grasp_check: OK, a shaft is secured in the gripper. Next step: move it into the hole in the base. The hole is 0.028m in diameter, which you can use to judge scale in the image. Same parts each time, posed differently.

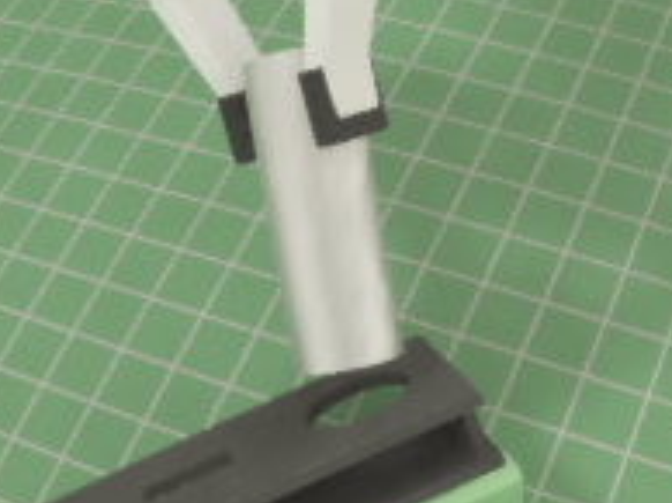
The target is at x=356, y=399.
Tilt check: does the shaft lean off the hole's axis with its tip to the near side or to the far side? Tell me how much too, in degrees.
near side, 10°
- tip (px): x=349, y=361
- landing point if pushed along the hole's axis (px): x=364, y=396

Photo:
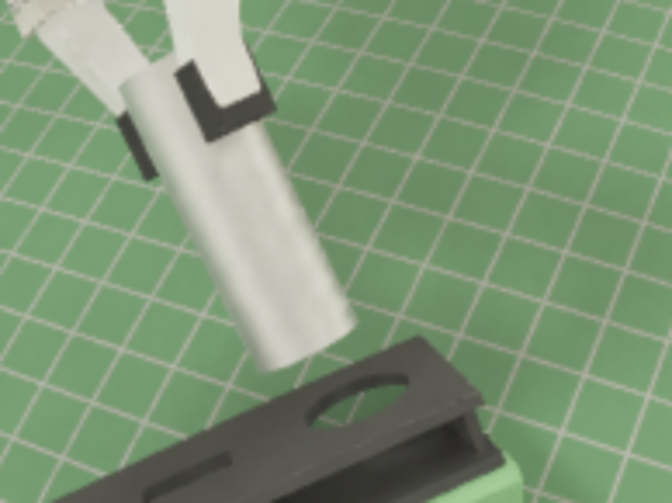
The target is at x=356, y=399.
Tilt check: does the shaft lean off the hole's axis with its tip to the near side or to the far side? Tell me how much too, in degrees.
near side, 7°
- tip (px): x=308, y=345
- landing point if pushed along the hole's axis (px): x=335, y=412

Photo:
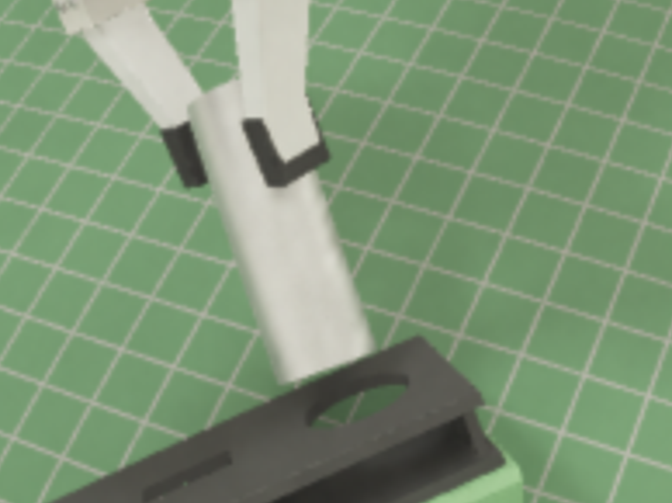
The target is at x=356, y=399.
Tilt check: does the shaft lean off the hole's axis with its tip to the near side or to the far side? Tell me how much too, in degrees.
near side, 17°
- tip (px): x=328, y=367
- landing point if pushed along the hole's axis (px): x=337, y=391

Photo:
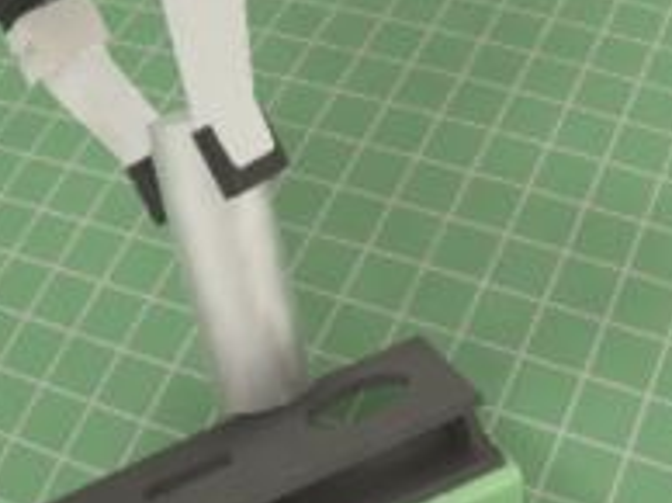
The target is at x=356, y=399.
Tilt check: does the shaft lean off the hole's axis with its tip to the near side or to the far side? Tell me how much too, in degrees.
far side, 4°
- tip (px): x=265, y=390
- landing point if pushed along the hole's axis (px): x=271, y=405
